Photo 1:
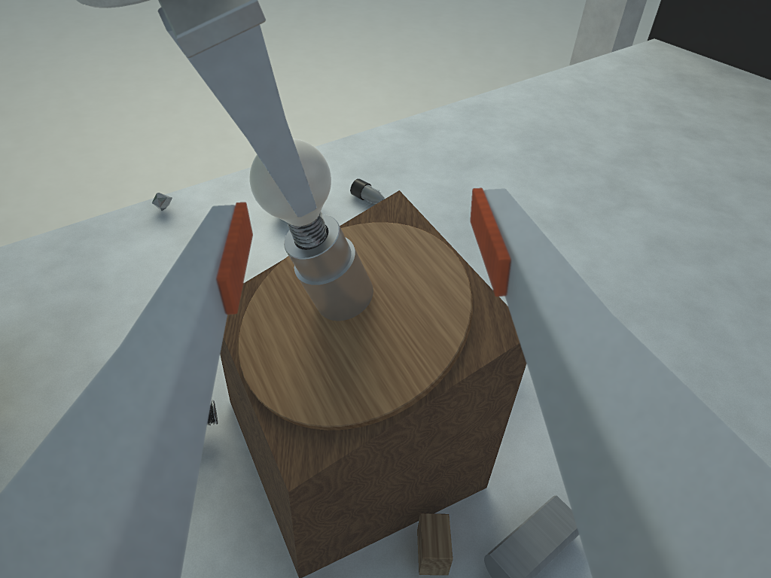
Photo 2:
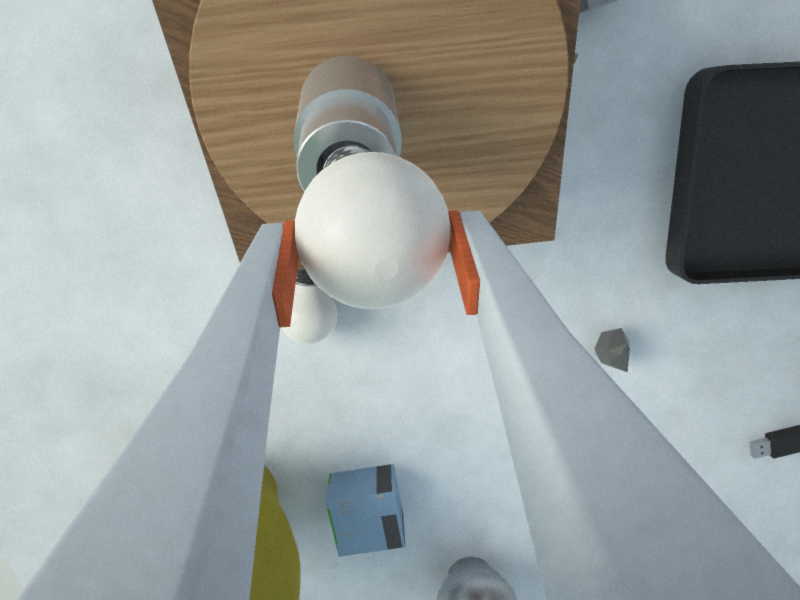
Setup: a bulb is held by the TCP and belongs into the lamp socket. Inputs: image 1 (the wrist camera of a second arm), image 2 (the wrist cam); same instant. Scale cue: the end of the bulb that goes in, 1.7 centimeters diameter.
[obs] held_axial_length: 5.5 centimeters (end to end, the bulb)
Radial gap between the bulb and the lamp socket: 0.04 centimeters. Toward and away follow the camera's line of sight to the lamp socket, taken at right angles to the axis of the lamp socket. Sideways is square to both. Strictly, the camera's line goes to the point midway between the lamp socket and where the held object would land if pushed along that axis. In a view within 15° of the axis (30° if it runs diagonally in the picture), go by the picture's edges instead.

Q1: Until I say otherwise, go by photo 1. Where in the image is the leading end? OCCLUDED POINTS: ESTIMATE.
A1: [310, 235]
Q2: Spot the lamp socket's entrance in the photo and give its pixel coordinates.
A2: [311, 235]
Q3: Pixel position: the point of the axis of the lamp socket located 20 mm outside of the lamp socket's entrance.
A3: [295, 206]
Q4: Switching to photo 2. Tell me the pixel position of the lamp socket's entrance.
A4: [348, 170]
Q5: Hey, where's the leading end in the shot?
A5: [351, 173]
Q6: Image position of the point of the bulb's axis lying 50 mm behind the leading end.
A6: [382, 257]
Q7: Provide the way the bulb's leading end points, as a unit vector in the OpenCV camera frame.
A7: [-0.19, -0.54, 0.82]
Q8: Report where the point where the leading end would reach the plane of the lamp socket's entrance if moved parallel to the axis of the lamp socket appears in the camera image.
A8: [351, 171]
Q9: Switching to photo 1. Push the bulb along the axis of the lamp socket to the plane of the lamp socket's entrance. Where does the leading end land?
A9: [311, 237]
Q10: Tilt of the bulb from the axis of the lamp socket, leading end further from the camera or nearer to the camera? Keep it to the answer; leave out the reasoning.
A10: further
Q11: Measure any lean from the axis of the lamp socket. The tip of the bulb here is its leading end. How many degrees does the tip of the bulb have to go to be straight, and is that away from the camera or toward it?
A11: 8°, toward the camera
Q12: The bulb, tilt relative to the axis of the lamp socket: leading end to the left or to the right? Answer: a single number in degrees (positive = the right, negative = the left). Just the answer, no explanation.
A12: -6
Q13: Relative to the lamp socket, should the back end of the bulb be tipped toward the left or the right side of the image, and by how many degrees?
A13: Toward the left side, 6 degrees
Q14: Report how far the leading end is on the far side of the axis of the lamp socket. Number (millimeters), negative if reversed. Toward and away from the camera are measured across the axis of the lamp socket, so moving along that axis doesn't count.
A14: -1.0
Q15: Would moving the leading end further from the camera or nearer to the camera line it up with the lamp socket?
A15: further
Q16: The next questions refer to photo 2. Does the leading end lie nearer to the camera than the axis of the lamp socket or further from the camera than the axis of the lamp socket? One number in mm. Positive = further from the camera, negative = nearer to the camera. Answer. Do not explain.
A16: 0.1
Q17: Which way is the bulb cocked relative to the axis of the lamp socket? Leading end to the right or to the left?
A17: left
